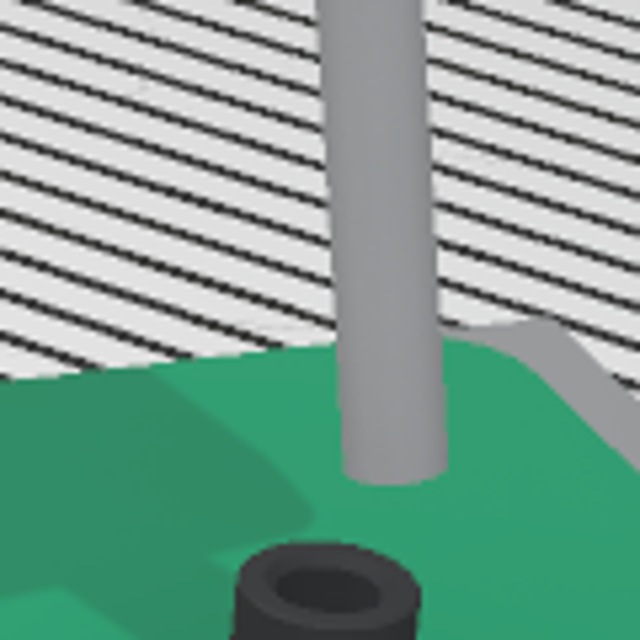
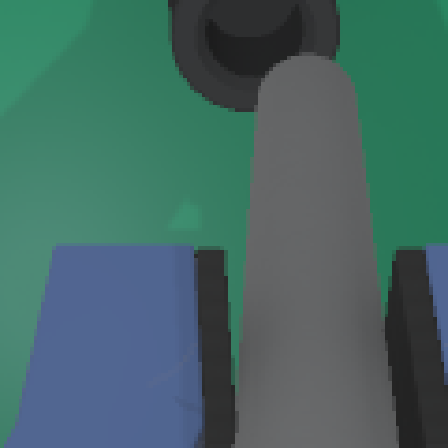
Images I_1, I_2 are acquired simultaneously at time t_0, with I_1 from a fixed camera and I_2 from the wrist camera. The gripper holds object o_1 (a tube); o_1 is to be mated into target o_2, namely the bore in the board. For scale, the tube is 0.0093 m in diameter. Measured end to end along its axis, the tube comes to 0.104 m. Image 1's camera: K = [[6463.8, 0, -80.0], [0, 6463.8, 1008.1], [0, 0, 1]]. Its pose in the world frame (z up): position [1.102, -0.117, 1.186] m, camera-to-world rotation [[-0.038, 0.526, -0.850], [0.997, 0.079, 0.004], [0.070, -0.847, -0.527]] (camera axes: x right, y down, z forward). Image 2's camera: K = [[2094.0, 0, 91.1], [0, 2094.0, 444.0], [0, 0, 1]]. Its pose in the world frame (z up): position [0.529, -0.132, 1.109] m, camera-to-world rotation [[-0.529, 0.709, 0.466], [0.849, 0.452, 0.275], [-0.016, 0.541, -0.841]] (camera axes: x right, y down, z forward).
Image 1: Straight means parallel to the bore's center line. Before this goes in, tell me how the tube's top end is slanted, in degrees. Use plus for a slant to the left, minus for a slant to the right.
+10°

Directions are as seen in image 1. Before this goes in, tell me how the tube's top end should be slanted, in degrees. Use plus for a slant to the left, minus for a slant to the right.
-10°

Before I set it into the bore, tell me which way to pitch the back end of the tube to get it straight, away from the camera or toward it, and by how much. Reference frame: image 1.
Toward the camera by 6°

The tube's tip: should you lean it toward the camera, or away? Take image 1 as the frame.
away

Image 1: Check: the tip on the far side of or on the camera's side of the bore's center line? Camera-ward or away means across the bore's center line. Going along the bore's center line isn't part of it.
Far side
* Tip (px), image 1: (396, 466)
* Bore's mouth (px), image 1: (329, 581)
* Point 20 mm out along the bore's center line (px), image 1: (353, 381)
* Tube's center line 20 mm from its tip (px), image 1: (383, 252)
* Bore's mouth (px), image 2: (255, 35)
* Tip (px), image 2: (306, 103)
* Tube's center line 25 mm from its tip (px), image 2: (308, 173)
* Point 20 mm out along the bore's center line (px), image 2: (266, 119)
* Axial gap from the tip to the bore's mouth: 11.8 mm
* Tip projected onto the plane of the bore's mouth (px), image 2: (298, 55)
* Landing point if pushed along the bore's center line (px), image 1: (381, 583)
